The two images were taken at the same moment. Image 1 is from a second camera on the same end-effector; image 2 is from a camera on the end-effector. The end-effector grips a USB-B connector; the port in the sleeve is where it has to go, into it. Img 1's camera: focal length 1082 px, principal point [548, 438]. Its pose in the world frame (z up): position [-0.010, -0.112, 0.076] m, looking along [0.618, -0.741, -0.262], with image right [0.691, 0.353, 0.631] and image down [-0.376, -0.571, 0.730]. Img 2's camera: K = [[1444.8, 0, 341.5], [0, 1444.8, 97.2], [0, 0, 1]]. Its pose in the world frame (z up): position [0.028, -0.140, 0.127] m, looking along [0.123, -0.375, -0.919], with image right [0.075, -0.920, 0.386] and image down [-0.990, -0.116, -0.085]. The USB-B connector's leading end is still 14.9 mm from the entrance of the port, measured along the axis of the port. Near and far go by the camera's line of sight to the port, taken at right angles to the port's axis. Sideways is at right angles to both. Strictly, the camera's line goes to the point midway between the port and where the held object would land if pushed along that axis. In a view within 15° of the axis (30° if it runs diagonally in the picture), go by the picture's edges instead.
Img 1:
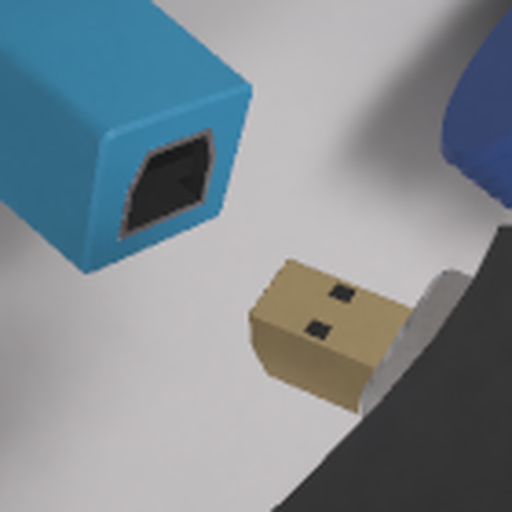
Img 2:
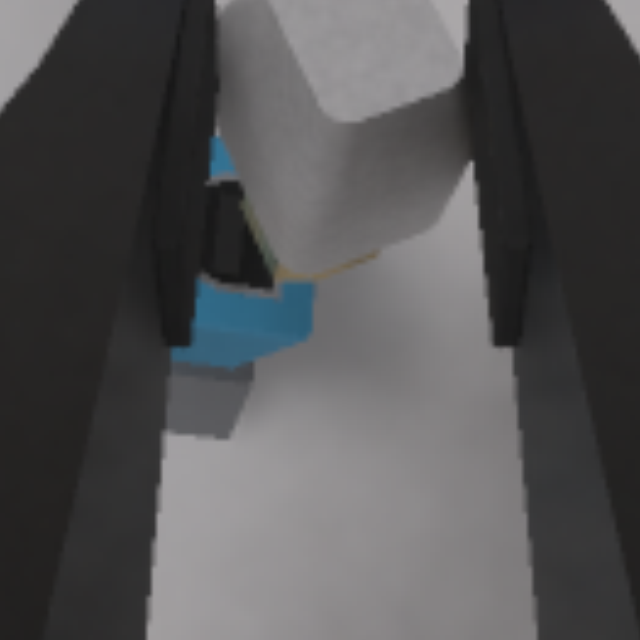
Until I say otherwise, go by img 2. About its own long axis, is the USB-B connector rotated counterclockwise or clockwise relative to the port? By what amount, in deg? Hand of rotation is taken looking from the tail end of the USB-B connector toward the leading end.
counterclockwise, 26°

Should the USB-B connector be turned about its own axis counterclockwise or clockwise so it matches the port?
clockwise

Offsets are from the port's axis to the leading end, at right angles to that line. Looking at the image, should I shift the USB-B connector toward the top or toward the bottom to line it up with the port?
Shift it toward the top of the image.

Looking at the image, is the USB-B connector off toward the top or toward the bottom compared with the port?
It's off toward the bottom of the image.

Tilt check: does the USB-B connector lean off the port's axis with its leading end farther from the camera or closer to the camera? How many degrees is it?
farther, 10°

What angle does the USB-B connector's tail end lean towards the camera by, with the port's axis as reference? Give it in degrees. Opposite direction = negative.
10

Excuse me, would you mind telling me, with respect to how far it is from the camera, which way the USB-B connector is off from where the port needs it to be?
Too near the camera

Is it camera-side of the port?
Yes.

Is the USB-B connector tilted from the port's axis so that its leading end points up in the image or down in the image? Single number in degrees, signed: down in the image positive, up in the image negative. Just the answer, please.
16
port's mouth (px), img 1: [171, 181]
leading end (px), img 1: [279, 310]
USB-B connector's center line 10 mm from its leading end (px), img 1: [389, 357]
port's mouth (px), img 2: [232, 232]
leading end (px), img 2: [305, 226]
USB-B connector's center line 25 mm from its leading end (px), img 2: [352, 60]
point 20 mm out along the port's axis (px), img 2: [335, 169]
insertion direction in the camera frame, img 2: [-0.41, 0.29, 0.87]
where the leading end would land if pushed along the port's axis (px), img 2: [232, 266]
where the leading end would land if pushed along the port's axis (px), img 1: [144, 193]
